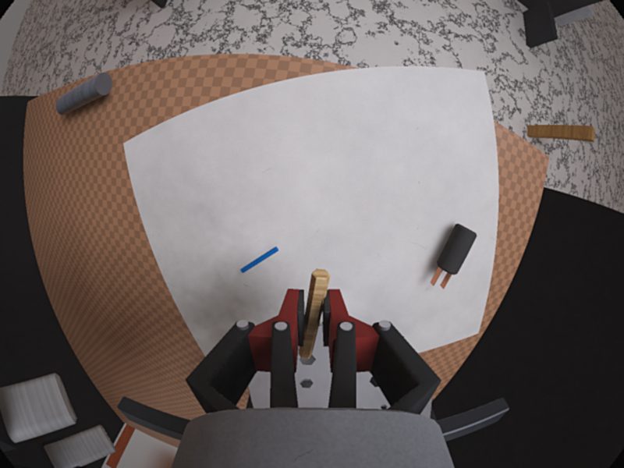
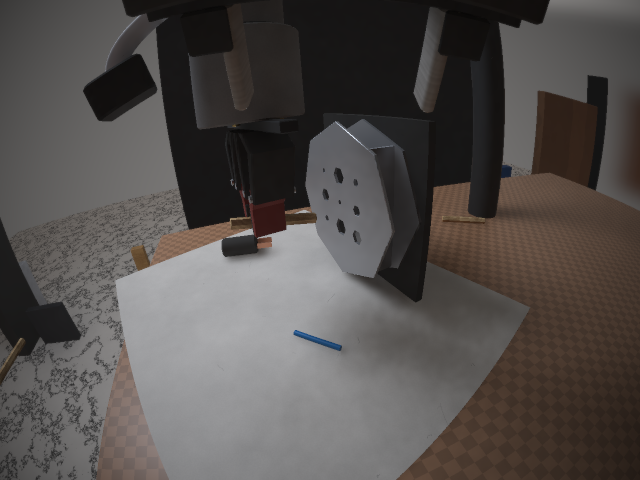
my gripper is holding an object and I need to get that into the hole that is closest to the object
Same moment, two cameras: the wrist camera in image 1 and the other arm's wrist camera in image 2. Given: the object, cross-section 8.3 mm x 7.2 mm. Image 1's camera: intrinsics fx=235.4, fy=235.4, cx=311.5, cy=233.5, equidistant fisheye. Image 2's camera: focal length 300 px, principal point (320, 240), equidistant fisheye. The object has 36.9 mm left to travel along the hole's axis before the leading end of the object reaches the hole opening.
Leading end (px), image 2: (315, 217)
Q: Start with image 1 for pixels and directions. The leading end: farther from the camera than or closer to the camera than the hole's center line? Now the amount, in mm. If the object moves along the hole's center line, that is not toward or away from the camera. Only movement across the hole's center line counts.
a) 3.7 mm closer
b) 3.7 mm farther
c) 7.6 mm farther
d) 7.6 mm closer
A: a
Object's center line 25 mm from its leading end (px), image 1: (310, 329)
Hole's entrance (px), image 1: (306, 383)
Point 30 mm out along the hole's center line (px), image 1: (305, 357)
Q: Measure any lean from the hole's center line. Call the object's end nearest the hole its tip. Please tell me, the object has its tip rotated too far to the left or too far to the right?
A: Too far to the left.
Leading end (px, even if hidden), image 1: (305, 354)
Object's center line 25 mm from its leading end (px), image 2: (283, 219)
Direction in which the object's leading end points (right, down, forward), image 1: [-0.13, 0.88, 0.45]
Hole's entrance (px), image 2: (356, 211)
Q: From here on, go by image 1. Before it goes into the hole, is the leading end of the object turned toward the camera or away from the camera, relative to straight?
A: away
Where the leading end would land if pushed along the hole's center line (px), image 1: (306, 387)
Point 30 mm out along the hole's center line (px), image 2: (323, 219)
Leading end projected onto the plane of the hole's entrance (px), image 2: (356, 206)
